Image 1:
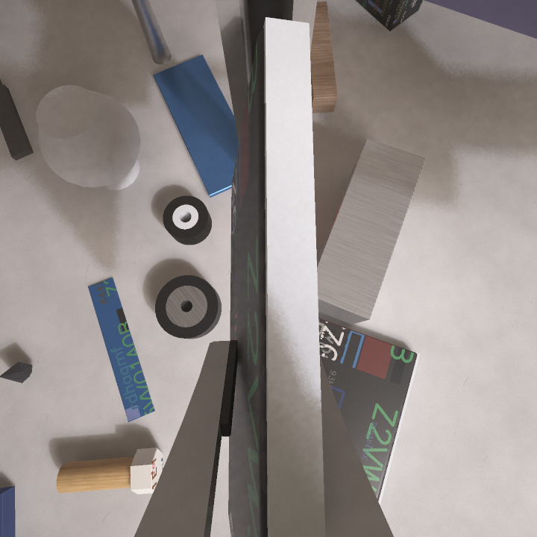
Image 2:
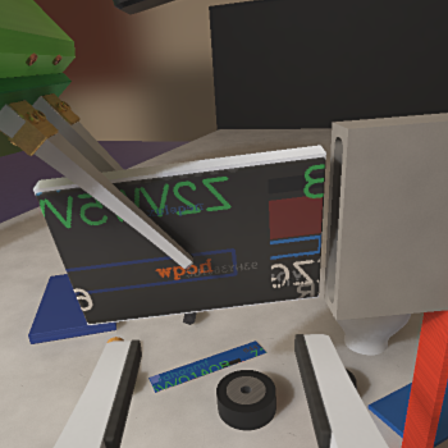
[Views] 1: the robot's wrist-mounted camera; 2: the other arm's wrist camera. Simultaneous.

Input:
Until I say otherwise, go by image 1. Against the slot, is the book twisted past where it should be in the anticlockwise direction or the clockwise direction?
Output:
clockwise
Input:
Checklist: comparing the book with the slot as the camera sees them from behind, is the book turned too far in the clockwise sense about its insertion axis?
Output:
Yes
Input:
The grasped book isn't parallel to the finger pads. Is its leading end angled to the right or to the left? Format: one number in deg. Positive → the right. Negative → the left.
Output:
2
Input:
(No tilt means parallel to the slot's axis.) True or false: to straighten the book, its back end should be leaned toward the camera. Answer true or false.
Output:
true
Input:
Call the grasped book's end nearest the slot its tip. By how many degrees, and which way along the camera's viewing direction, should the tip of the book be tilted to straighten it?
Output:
3° away from the camera
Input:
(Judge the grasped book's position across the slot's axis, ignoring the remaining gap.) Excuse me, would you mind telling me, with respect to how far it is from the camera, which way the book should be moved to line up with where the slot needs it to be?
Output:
Nearer the camera
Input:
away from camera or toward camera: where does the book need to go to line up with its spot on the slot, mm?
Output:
toward camera, 3 mm
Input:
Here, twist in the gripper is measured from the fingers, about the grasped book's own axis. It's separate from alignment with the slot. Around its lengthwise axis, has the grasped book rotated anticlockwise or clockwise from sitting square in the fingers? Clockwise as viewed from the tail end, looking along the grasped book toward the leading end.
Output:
Clockwise
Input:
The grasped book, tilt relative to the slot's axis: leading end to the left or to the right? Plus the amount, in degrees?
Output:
1° right
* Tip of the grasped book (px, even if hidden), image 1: (257, 135)
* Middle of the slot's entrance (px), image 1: (268, 112)
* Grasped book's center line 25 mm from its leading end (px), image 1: (257, 209)
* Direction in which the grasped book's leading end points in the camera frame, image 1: [-0.01, -0.99, 0.16]
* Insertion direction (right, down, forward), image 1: [-0.02, -0.98, 0.21]
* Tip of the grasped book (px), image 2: (319, 229)
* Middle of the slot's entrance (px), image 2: (334, 226)
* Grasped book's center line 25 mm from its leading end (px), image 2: (270, 235)
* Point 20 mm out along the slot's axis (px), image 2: (294, 229)
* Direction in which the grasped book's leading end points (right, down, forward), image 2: [0.99, -0.12, -0.01]
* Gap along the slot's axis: 6 mm
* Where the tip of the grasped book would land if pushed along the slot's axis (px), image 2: (331, 228)
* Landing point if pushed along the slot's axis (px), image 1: (256, 118)
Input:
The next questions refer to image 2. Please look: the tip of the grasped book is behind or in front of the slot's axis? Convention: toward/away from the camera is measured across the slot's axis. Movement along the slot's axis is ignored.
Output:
Behind
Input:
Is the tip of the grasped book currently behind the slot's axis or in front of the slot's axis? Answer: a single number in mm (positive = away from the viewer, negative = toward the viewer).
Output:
4
